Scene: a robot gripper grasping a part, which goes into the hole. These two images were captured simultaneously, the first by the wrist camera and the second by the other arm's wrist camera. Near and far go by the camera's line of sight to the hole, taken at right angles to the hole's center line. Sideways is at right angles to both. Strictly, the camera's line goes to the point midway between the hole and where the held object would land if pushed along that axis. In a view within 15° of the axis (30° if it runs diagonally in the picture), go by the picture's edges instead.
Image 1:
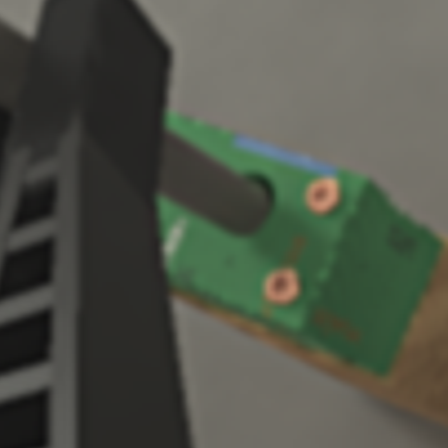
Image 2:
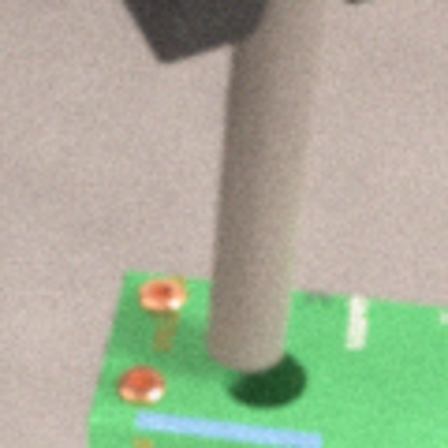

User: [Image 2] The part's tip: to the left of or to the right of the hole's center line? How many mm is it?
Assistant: 2.6 mm left
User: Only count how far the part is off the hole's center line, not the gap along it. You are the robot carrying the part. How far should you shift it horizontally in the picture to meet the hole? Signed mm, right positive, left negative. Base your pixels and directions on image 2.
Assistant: +2.6 mm
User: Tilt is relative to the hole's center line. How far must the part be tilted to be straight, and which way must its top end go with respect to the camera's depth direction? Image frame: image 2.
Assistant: 2.1 degrees, top end toward the camera
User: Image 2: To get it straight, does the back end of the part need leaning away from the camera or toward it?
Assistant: Toward the camera
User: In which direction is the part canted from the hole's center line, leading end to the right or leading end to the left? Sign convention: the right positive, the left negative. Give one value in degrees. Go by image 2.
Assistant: -0.2
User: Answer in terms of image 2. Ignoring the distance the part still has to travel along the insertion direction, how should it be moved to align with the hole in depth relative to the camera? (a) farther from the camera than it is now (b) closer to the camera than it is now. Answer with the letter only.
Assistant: b
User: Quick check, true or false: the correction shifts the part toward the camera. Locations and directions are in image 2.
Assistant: True
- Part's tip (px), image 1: [244, 210]
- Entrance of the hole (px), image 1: [246, 201]
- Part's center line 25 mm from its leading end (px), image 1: [159, 159]
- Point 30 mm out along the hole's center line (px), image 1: [148, 133]
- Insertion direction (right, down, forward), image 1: [0.47, 0.47, 0.75]
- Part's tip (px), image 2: [244, 344]
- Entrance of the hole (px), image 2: [262, 377]
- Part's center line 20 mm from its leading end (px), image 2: [259, 208]
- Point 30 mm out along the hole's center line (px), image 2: [287, 175]
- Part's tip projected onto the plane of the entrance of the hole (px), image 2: [242, 363]
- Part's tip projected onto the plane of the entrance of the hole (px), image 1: [254, 216]
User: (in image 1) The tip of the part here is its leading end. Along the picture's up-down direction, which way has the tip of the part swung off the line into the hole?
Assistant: Upward
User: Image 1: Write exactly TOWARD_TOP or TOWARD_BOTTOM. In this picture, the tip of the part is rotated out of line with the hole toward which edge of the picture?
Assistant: TOWARD_TOP
